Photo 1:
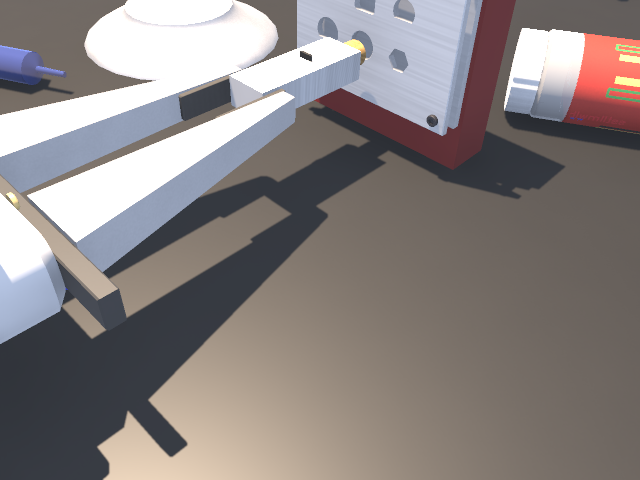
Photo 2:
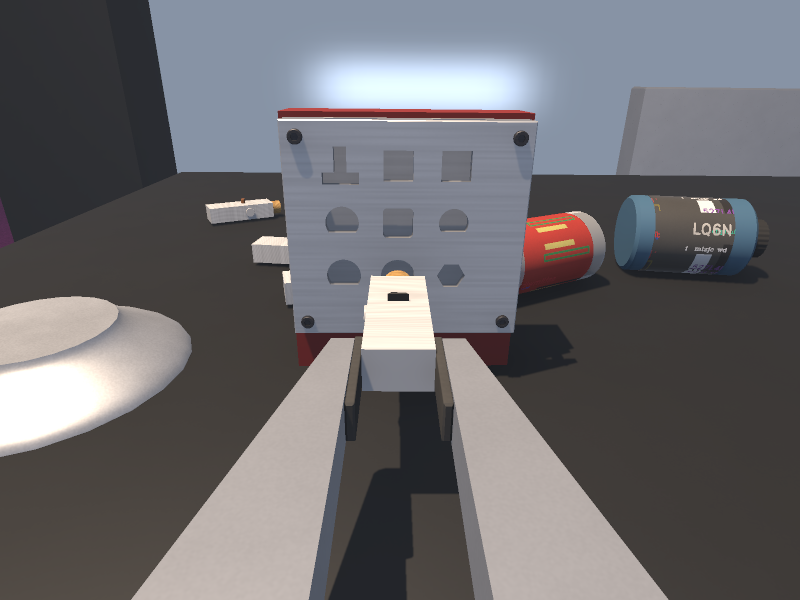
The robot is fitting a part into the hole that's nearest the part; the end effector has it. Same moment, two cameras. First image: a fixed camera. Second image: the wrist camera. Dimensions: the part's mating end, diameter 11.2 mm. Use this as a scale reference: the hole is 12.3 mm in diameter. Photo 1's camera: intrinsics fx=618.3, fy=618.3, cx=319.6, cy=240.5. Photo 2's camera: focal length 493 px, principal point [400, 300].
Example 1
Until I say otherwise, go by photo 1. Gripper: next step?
Move the part 1.7 mm toward the top of the picture and 1.3 mm to the near side. Then slide it straight in.
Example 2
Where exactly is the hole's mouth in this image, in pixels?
[361, 45]
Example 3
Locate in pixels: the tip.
[356, 52]
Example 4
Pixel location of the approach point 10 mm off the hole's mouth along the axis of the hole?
[346, 52]
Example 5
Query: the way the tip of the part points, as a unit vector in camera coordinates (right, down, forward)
[0.70, -0.45, 0.55]
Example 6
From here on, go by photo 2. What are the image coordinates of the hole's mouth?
[397, 275]
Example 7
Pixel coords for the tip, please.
[397, 283]
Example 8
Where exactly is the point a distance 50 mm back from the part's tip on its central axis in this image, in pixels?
[398, 347]
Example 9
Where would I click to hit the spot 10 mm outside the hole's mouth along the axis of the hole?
[398, 285]
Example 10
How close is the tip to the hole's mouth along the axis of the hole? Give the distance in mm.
3.0 mm
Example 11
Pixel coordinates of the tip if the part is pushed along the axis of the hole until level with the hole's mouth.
[397, 280]
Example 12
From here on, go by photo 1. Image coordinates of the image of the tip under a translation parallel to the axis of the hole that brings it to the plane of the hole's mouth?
[361, 50]
